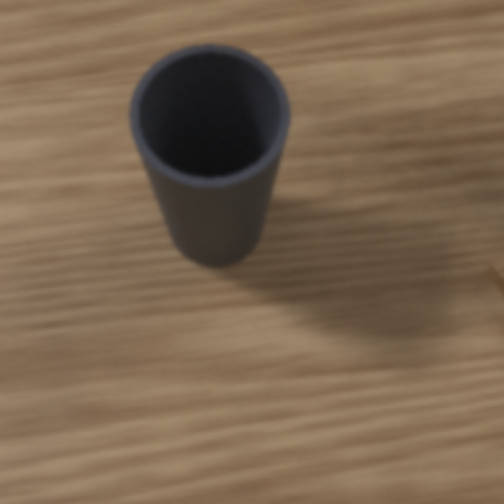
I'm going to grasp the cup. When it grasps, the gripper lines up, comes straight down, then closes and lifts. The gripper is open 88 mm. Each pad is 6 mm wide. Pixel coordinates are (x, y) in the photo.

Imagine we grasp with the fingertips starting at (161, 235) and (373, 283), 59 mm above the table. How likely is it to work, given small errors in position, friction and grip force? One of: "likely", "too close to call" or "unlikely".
unlikely
